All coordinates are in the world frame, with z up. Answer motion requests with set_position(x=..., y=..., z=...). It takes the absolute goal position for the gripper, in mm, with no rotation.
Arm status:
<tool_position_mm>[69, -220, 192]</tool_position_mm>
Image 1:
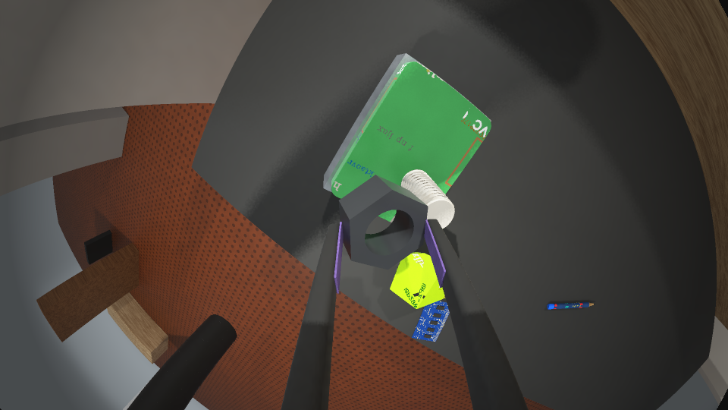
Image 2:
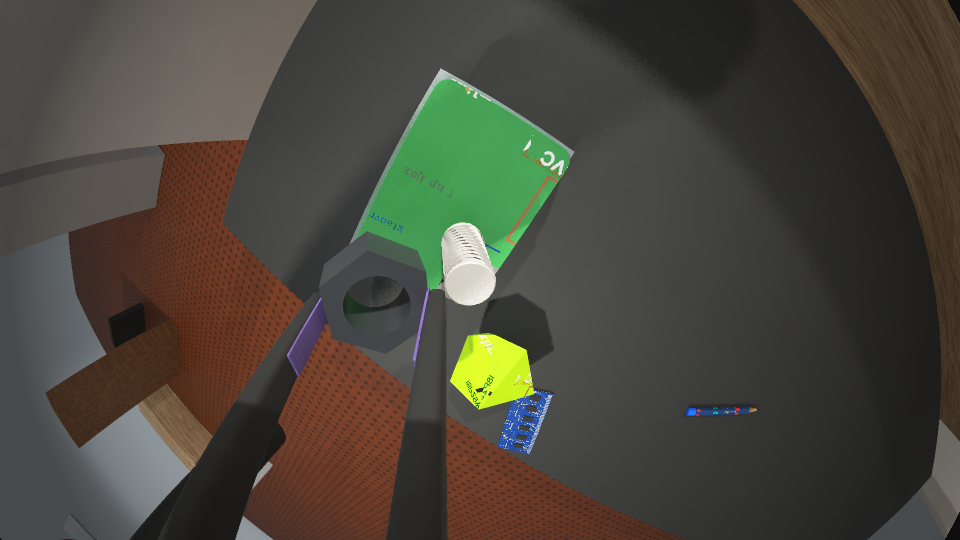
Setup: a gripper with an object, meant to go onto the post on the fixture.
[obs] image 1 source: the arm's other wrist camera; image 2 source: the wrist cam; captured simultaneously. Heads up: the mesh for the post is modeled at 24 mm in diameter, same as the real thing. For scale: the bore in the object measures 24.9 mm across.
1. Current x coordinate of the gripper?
69 mm
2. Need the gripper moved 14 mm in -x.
set_position(x=55, y=-220, z=192)
